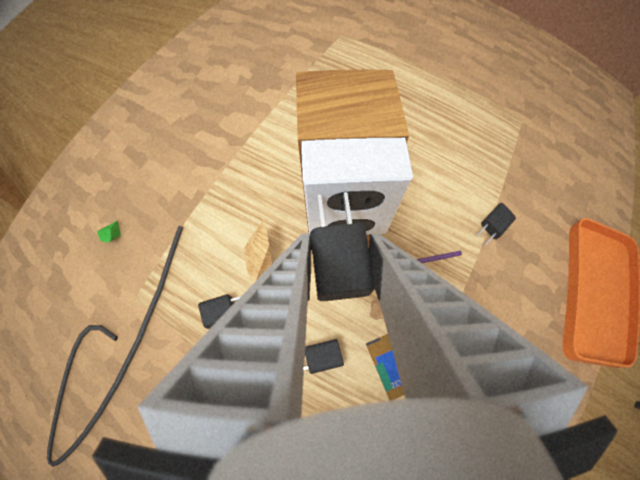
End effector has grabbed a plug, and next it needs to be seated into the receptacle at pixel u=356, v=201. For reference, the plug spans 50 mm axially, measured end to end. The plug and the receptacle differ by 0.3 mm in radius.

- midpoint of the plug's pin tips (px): [332, 196]
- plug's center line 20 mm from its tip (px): [337, 234]
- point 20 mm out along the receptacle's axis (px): [359, 237]
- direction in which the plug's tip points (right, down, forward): [-0.11, -0.94, 0.32]
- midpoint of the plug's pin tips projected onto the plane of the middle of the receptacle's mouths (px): [331, 192]
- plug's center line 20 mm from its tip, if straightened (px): [335, 234]

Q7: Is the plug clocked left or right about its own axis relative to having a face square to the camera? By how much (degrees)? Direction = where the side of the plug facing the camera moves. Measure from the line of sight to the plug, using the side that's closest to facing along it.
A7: 5 degrees right

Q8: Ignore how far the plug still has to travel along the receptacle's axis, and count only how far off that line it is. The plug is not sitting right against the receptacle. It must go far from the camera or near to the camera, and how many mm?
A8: Far from the camera, by 12.7 mm.

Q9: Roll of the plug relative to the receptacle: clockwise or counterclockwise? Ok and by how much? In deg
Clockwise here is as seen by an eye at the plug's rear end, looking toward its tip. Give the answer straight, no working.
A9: 1 degree clockwise

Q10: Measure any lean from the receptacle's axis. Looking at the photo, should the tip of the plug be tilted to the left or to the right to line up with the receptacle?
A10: To the right.
